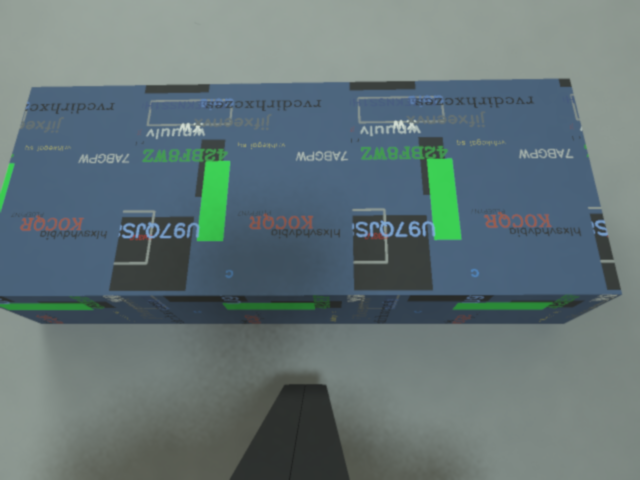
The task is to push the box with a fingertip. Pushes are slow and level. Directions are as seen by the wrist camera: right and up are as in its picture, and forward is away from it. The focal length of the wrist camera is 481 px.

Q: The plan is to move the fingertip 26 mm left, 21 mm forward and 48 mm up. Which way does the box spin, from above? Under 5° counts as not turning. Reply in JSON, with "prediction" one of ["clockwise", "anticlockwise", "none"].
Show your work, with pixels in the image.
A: The push goes from [305, 389] to [239, 245].
In the image, it goes mostly up.
The center of mass is at [297, 205].
The push's line passes left of the center of mass.
Pushing up, left of the center of mass, turns it clockwise.
Answer: {"prediction": "clockwise"}
